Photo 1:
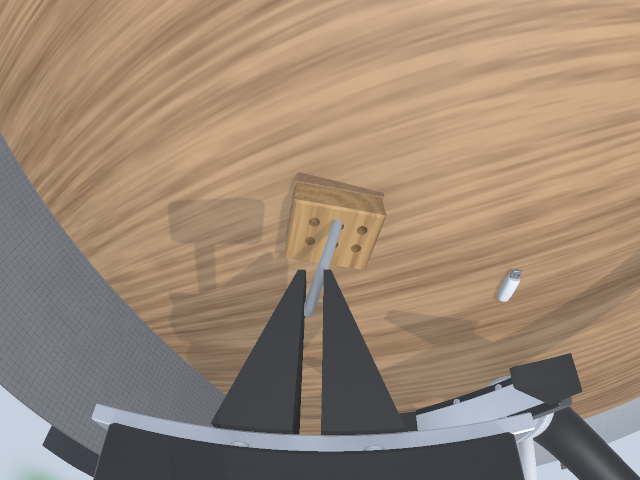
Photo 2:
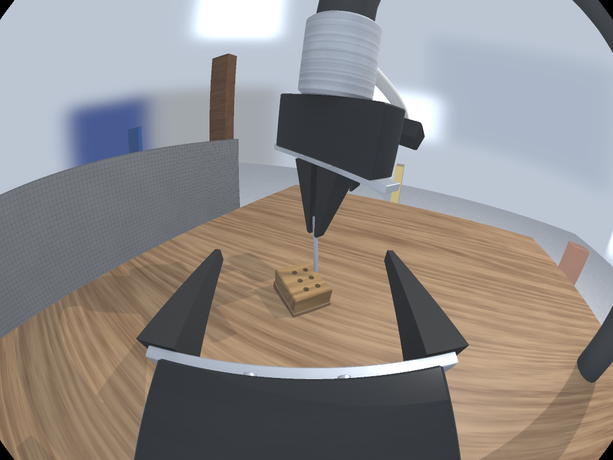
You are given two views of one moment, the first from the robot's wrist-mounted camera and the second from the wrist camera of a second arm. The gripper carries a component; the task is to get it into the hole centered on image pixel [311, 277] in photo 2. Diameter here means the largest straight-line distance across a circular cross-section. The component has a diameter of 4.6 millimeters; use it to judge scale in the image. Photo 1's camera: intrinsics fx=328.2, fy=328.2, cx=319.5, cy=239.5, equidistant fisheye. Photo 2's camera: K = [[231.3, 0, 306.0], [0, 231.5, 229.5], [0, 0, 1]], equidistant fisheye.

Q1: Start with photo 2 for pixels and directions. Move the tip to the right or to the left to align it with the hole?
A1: Left
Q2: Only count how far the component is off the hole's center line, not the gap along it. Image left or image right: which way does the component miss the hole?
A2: Image right
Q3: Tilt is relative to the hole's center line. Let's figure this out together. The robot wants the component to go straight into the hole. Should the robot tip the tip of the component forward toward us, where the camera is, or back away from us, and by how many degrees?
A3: Back away from us, 8 degrees.
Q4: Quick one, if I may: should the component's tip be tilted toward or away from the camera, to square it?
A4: Away
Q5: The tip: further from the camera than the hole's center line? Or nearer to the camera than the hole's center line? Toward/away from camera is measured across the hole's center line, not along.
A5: Further
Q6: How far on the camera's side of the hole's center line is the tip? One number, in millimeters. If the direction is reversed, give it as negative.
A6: -5
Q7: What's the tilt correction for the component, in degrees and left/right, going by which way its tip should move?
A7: 9° left
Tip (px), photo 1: (337, 223)
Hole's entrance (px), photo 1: (338, 226)
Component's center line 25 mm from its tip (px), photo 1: (327, 255)
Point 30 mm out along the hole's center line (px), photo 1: (340, 264)
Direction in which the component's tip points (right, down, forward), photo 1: [0.24, -0.61, 0.75]
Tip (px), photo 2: (316, 271)
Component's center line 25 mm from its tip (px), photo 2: (315, 249)
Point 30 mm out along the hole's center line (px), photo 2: (315, 254)
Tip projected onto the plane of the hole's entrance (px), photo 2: (315, 275)
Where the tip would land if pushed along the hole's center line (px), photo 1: (337, 216)
